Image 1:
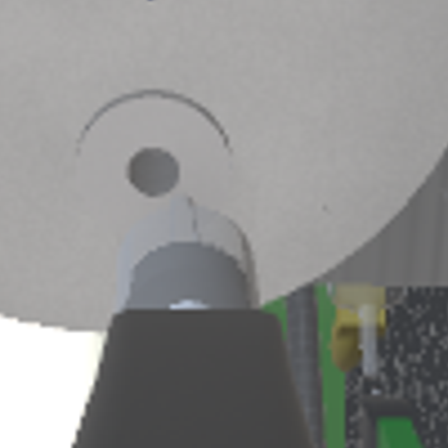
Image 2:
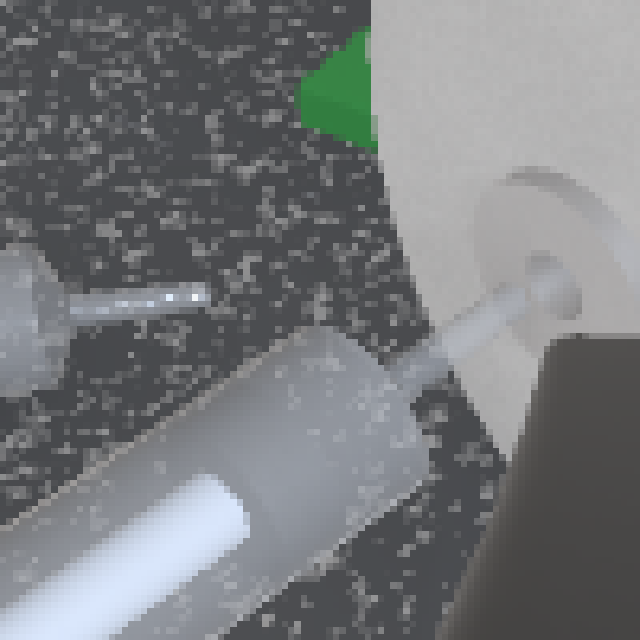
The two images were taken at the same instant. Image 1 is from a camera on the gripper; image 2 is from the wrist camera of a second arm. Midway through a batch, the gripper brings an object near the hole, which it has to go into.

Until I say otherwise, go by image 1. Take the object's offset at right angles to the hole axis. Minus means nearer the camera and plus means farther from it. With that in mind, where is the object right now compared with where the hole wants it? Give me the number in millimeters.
+4 mm
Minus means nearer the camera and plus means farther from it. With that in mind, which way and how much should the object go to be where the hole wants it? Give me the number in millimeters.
-4 mm
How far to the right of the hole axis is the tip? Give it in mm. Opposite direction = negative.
4
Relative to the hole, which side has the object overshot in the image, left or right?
Right
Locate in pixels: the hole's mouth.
(153, 172)
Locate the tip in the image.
(182, 204)
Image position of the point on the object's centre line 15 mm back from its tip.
(185, 259)
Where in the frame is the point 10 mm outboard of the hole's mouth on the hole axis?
(150, 205)
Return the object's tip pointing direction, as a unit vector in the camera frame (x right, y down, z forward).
[-0.05, -0.50, 0.87]
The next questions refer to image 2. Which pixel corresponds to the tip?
(516, 298)
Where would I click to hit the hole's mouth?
(554, 286)
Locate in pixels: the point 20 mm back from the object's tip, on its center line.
(331, 429)
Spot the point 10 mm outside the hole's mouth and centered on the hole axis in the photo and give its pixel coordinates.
(464, 348)
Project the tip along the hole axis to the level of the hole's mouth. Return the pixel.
(518, 297)
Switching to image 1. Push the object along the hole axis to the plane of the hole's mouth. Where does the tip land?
(182, 204)
